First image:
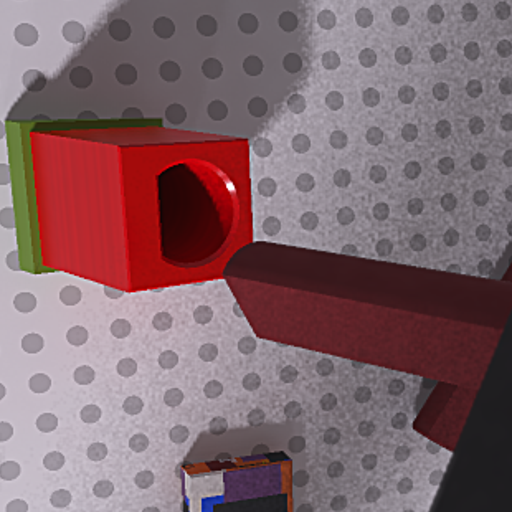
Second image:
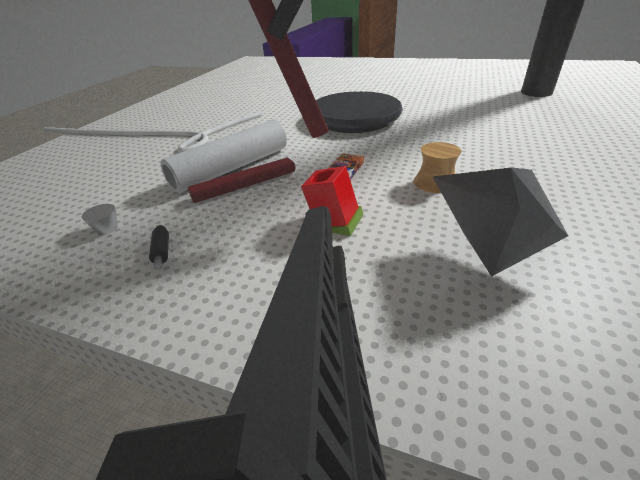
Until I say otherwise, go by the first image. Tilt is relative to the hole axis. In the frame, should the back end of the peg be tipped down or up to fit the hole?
down
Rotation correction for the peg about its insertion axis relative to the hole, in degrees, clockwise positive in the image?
+29
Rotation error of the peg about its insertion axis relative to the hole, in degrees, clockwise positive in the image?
-29
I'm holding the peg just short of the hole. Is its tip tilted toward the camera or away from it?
Toward the camera.
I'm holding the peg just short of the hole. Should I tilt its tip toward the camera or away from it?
Away from the camera.
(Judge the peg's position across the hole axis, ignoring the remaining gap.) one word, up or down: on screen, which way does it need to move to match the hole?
up
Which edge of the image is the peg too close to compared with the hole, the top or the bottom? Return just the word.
bottom
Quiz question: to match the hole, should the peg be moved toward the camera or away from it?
Away from it
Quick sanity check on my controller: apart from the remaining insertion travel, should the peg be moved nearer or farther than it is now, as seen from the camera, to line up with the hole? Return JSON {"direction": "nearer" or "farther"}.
{"direction": "farther"}
